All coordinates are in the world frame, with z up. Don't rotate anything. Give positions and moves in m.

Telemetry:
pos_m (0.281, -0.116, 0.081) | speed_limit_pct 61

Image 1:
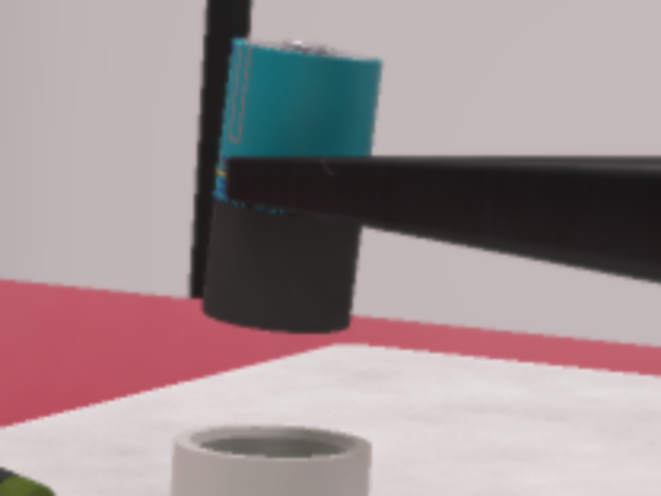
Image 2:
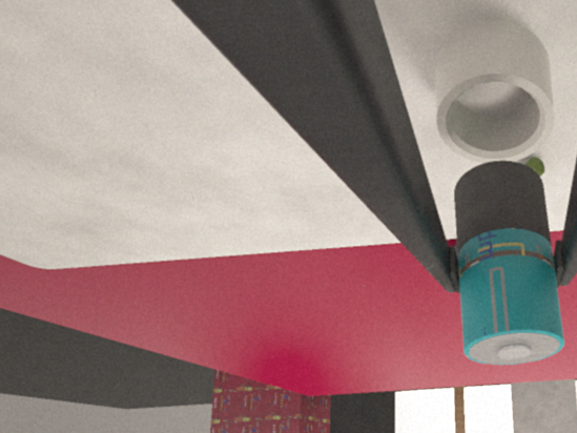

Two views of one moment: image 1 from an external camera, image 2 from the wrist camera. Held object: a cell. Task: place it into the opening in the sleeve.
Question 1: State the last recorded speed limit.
61%
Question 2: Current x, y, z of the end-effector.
(0.281, -0.116, 0.081)
